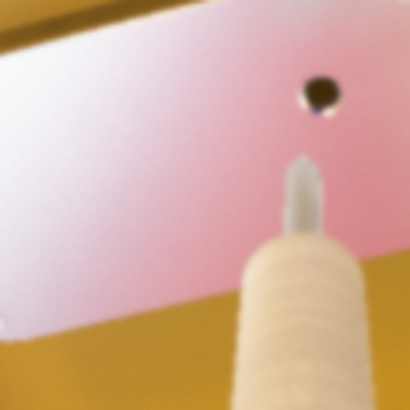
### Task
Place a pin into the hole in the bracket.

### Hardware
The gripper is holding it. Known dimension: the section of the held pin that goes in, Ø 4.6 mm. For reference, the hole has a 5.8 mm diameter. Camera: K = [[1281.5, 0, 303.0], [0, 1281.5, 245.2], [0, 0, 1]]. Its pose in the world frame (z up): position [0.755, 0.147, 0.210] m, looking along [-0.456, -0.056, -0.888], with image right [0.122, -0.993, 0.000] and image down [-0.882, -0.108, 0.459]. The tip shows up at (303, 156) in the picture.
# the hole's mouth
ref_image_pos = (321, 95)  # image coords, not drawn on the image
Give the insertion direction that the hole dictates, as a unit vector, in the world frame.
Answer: [0.00, 0.00, -1.00]
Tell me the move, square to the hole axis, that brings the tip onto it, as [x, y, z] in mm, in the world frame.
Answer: [-2.1, -3.1, 0.0]
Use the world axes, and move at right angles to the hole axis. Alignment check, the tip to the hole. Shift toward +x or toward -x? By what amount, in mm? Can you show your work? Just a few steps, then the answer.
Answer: Move to the right ≈ 2.8 mm, along [0.14, -0.99, 0.00]
Move away from the viewer ≈ 2.5 mm, along [-0.99, -0.14, 0.00]
x: 2.8 × 0.14 + 2.5 × -0.99 = -2.1 mm
Final answer: 2.1 mm -x
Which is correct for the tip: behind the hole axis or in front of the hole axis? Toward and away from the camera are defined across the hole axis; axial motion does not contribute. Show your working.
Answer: Tip at (303, 156), hole at (321, 95)
Gap along the axis ≈ 29.4 mm
Pushed straight in, it lands at (303, 80)
Its miss has a component of 15.2 px toward the viewer
Scale that way ≈ 6.13 px/mm
Offset = 15.2 / 6.13 = 2.5 mm
Final answer: In front
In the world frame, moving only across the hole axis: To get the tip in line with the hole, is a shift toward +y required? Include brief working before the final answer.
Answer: Move to the right ≈ 2.8 mm, along [0.14, -0.99, 0.00]
Move away from the viewer ≈ 2.5 mm, along [-0.99, -0.14, 0.00]
y: 2.8 × -0.99 + 2.5 × -0.14 = -3.1 mm
Final answer: No
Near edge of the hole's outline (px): (321, 77)
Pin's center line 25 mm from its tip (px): (303, 242)
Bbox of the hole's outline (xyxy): [303, 77, 340, 112]
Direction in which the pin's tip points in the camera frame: [0.00, -0.46, 0.89]
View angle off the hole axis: 21°
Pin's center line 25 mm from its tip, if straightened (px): (303, 242)
